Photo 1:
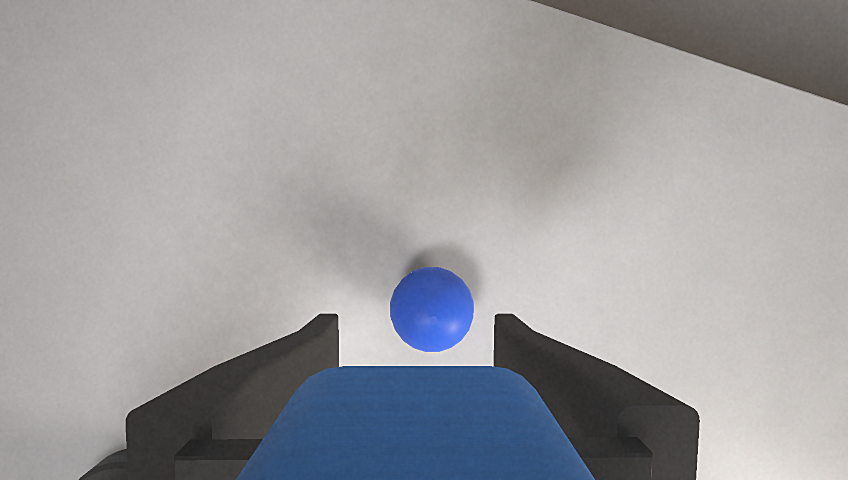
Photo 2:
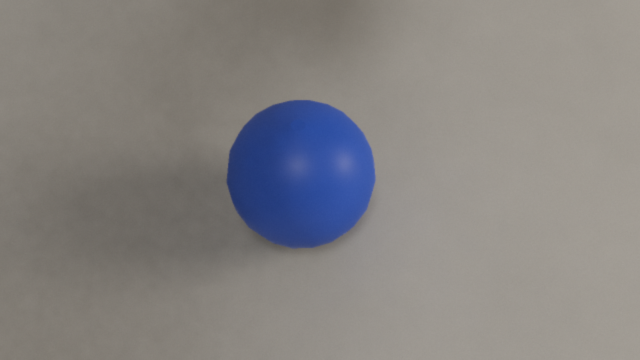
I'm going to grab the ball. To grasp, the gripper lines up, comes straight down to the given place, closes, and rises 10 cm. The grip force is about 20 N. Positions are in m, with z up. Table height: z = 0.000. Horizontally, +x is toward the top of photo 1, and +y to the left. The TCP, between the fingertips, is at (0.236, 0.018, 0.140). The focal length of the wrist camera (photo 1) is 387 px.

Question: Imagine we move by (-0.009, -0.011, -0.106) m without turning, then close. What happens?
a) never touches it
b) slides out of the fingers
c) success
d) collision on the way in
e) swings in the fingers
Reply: c

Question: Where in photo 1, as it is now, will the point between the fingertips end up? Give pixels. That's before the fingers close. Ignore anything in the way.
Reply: (432, 300)

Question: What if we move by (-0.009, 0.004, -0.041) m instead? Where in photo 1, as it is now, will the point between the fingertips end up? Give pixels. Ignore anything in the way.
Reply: (409, 331)

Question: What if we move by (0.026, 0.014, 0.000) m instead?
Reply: (381, 278)

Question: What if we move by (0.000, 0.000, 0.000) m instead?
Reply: (416, 342)

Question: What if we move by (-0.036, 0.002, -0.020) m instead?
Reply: (413, 404)
